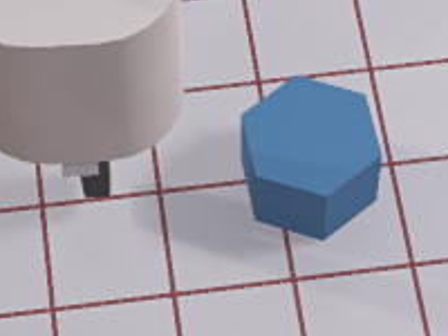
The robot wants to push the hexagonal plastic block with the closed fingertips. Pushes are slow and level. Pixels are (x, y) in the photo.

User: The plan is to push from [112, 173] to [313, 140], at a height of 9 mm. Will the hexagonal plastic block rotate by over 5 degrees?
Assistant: Yes
